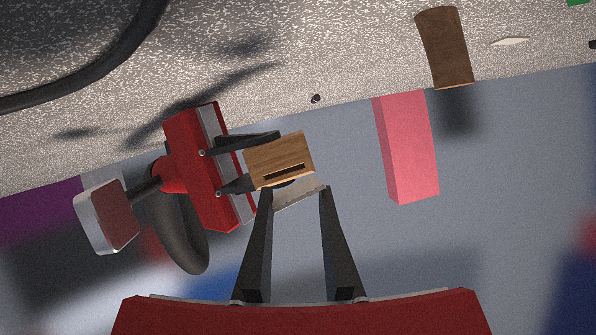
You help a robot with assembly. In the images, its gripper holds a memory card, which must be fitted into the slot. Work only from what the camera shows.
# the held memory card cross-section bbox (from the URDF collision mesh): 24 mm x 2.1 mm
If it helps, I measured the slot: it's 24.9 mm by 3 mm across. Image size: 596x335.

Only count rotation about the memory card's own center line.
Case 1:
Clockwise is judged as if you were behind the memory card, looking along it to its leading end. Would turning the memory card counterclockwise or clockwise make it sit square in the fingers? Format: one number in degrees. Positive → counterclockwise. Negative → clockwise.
-24
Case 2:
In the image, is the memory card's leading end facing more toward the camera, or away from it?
away
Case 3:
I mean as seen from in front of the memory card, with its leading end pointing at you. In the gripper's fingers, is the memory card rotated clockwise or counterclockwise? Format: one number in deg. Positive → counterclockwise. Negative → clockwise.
-24
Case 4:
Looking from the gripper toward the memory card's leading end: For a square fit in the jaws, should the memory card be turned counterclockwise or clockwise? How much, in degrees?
clockwise, 24°
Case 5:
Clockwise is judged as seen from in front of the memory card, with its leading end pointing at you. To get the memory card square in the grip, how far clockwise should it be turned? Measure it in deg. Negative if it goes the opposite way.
-24
